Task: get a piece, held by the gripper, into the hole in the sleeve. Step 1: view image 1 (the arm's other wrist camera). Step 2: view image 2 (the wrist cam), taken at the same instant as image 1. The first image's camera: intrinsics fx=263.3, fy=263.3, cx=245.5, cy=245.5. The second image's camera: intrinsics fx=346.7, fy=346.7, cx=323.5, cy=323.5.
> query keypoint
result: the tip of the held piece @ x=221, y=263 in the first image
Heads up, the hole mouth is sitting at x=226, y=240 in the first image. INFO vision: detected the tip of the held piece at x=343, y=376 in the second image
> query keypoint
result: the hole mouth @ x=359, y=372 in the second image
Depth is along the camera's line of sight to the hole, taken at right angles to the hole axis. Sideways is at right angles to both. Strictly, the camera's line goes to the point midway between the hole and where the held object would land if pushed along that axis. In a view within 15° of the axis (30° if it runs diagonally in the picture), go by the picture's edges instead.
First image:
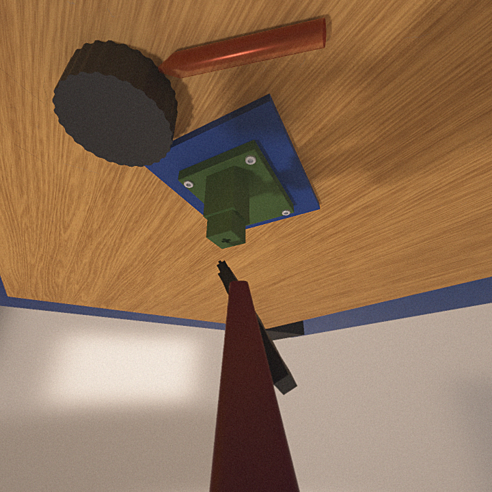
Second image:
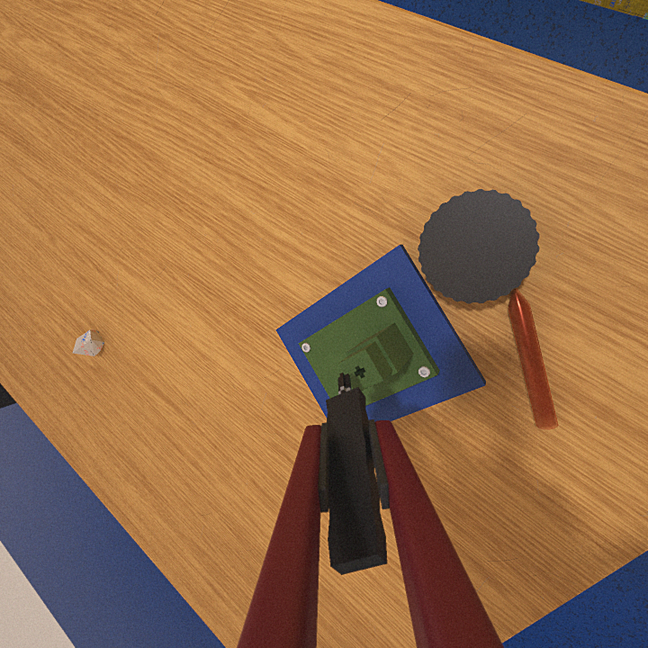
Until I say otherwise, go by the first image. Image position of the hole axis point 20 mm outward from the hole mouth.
x=225, y=270
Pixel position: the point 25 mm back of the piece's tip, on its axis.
x=236, y=291
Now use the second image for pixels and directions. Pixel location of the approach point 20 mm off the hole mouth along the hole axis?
x=343, y=386
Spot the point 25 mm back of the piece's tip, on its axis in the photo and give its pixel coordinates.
x=347, y=418
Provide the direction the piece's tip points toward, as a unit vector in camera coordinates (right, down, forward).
[-0.01, -0.56, 0.83]
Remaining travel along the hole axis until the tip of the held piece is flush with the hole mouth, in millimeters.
14.6 mm
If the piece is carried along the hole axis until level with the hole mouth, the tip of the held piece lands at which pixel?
x=356, y=366
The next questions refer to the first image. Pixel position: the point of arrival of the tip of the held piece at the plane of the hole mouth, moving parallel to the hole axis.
x=222, y=242
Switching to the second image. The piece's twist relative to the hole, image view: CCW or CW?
CW
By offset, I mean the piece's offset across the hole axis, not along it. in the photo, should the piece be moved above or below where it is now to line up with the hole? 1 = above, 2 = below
2
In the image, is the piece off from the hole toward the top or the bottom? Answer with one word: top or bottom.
top
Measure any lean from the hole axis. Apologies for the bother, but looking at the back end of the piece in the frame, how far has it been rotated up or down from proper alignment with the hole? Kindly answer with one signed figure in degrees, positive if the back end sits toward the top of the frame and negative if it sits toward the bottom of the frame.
-34°
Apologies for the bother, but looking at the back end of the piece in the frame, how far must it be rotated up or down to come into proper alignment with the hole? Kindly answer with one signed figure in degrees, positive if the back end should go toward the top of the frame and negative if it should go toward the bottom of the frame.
+34°
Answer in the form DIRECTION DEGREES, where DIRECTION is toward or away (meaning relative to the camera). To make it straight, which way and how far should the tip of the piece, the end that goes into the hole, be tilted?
toward 5
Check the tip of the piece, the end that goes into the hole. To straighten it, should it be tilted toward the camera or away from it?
Toward the camera
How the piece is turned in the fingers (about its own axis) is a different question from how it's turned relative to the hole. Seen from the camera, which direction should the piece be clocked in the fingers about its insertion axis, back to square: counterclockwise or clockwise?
clockwise
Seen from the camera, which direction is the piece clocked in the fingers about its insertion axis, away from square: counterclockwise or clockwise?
counterclockwise
